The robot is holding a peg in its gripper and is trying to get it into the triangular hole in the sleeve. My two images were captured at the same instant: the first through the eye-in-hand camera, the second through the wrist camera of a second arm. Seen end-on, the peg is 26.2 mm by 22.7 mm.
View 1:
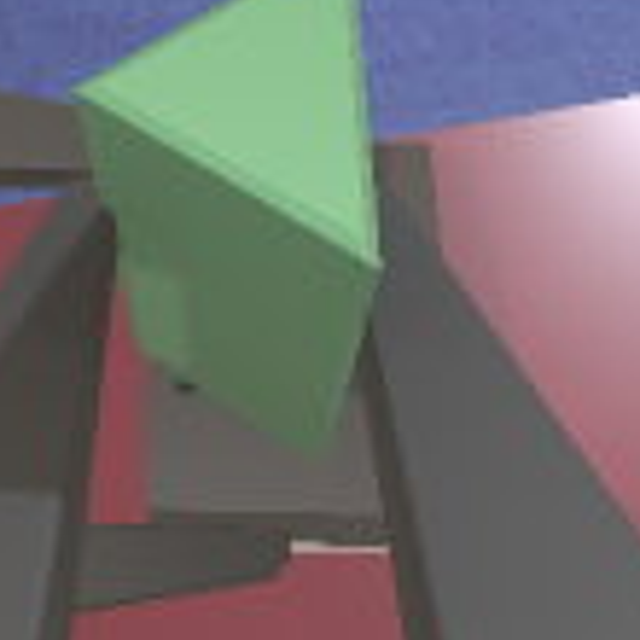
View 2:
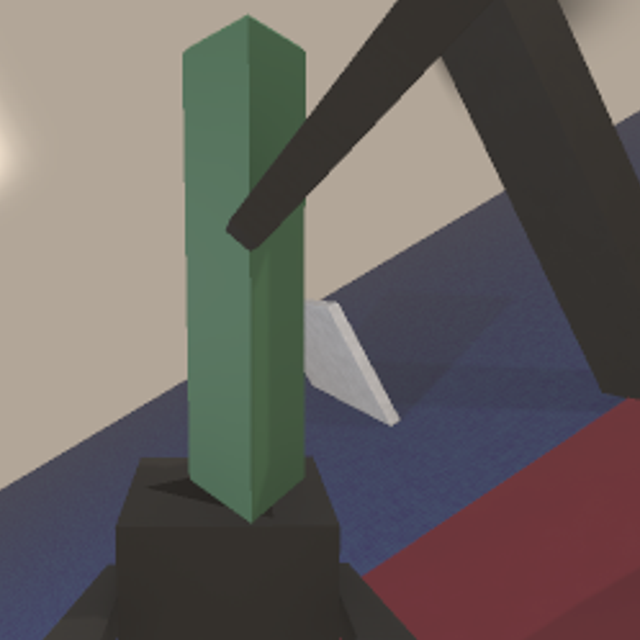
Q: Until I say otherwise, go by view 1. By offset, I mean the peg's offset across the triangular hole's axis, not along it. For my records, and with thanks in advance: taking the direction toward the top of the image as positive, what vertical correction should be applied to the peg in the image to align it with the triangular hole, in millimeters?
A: +4.5 mm

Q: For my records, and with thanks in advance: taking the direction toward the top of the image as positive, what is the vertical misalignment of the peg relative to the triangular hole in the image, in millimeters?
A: -4.5 mm

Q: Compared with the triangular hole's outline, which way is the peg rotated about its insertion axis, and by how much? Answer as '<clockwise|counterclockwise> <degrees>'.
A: clockwise 30

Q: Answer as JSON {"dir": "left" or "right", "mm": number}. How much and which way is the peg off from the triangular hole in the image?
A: {"dir": "left", "mm": 5.6}

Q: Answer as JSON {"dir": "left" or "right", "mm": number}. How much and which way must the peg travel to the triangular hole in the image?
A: {"dir": "right", "mm": 5.6}

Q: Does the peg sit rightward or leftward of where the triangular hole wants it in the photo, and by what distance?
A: Leftward, 5.6 mm
